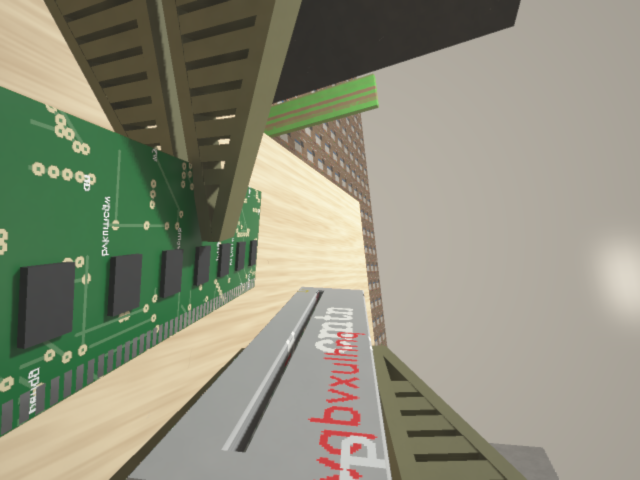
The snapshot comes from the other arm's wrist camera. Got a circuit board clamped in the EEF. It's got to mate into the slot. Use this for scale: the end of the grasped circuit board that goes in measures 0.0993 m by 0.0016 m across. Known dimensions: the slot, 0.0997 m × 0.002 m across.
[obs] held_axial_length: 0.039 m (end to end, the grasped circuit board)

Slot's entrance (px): x=301, y=325
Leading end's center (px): x=193, y=321
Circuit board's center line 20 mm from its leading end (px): x=198, y=243
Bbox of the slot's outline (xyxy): [233, 291, 322, 437]
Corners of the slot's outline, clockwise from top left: x=317, y=291, x=322, y=291, x=249, y=437, x=233, y=435
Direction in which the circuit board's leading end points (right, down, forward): [-0.08, 1.00, 0.04]
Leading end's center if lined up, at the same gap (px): x=302, y=319
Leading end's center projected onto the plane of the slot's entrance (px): x=192, y=327
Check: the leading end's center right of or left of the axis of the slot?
Left
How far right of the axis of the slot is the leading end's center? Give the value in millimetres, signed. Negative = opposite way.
-28.0
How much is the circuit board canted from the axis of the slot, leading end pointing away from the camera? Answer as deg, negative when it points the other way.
0.8
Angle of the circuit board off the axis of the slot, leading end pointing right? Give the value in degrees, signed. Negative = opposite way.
-2.6
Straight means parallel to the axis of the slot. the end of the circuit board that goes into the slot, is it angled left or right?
left
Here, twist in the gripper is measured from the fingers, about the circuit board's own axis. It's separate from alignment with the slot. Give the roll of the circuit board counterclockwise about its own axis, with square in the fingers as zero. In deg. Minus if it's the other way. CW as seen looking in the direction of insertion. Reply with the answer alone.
16.2
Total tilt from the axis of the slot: 2.7°
